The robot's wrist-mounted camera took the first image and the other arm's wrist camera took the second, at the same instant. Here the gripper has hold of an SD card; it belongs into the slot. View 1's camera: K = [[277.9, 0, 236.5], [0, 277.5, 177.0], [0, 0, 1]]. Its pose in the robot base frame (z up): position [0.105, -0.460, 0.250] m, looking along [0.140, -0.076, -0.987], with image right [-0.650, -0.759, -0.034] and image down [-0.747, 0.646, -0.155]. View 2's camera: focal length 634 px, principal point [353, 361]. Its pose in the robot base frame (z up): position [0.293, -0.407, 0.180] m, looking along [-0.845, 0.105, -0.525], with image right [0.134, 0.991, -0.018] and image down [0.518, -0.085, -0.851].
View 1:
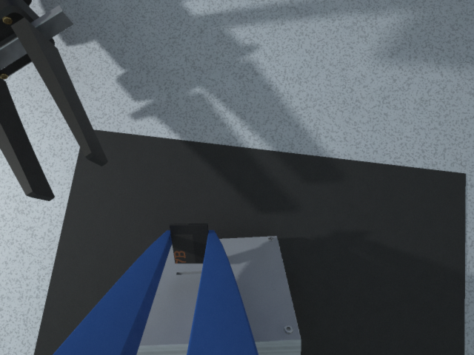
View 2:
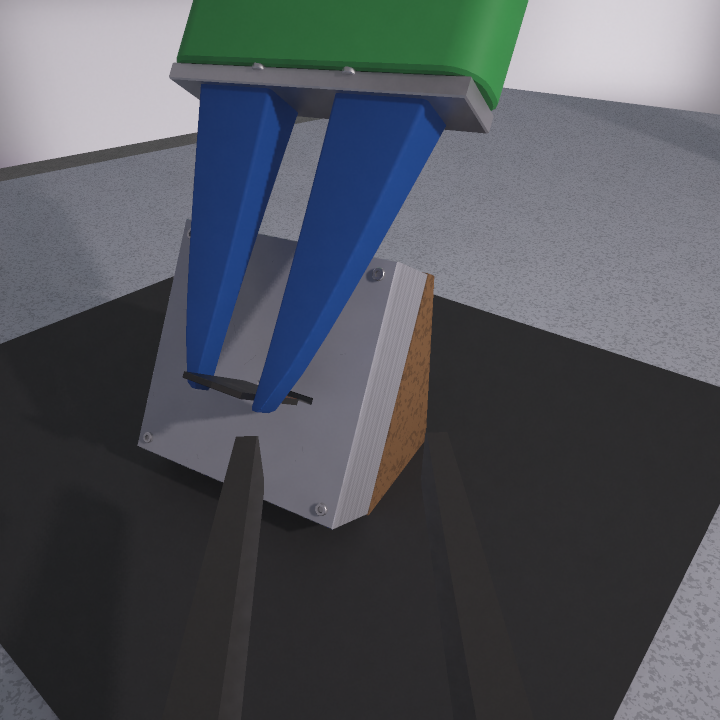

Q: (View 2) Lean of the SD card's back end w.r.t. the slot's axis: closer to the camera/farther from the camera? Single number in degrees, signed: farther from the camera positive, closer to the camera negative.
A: 1

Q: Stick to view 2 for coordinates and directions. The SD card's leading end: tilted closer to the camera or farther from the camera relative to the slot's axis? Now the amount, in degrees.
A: closer, 1 degree

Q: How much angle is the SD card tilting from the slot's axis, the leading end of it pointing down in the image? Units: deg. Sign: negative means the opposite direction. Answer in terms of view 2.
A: 5

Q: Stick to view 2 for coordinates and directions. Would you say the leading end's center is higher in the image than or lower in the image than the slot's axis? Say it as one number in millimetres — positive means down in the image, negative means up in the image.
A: 0.0

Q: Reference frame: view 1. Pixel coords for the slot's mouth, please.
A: [194, 272]

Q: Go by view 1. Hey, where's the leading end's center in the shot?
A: [192, 262]

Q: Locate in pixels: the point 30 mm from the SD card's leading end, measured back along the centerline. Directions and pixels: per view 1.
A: [188, 226]

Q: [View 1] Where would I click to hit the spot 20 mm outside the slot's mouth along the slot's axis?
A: [190, 248]

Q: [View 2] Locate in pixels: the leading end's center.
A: [270, 392]

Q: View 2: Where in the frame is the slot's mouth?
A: [283, 392]

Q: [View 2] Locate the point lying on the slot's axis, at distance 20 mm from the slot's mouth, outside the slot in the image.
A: [251, 393]

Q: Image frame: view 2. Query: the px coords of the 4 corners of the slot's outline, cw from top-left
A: [257, 380], [313, 398], [311, 405], [256, 386]

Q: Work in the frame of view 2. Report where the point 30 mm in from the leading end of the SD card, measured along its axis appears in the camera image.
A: [215, 385]

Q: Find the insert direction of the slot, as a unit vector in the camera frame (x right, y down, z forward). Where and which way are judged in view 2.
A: [0.44, 0.03, 0.90]

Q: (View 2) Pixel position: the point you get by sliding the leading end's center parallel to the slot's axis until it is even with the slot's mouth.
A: [283, 392]

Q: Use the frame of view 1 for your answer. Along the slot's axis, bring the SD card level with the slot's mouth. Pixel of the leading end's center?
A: [194, 272]
